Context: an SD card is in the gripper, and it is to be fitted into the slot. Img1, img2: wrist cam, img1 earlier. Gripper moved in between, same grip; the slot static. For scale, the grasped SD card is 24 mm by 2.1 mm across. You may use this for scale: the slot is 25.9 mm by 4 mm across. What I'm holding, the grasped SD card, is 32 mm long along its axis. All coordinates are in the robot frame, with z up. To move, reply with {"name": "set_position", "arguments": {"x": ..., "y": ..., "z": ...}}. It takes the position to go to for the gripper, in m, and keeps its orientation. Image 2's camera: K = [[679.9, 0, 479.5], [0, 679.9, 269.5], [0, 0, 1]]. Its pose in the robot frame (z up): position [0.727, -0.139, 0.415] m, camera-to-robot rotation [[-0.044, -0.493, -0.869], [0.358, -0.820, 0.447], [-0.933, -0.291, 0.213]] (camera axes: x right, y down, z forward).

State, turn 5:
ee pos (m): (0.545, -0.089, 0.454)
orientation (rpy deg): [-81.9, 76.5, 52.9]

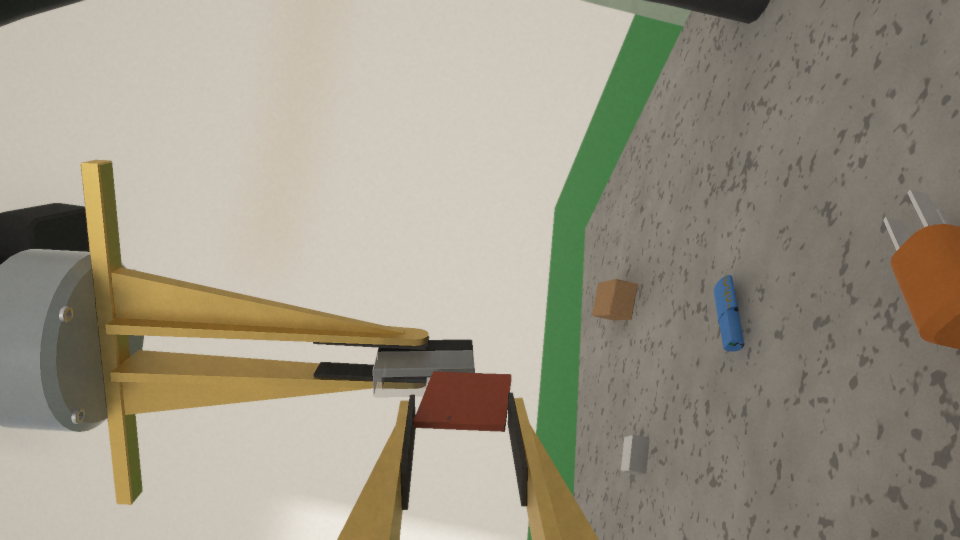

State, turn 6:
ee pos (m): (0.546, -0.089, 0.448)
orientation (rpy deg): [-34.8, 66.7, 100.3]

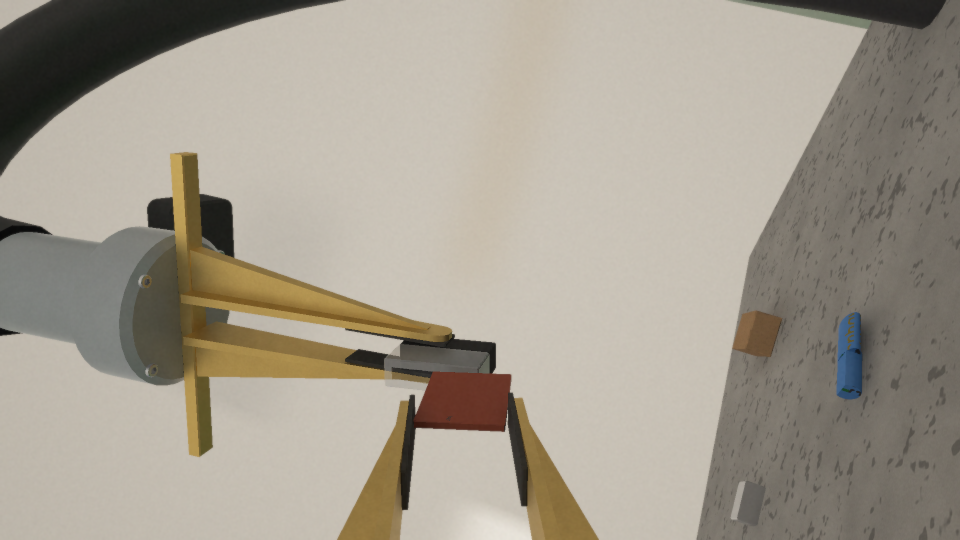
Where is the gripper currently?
(0.546, -0.089, 0.448)

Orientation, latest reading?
[-34.8, 66.7, 100.3]
